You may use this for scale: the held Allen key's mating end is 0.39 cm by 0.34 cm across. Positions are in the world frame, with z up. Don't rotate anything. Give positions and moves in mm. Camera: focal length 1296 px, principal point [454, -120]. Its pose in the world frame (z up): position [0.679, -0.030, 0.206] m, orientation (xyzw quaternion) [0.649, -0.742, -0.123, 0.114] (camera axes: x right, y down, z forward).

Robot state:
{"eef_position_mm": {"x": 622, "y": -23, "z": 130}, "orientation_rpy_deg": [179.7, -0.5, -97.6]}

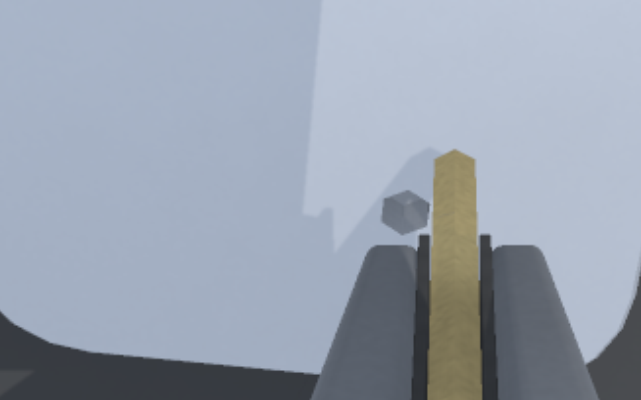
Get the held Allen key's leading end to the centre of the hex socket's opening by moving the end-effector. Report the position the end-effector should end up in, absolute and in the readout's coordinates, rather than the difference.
{"x": 615, "y": -18, "z": 125}
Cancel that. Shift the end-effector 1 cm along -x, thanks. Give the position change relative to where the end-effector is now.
{"x": -10, "y": 0, "z": 0}
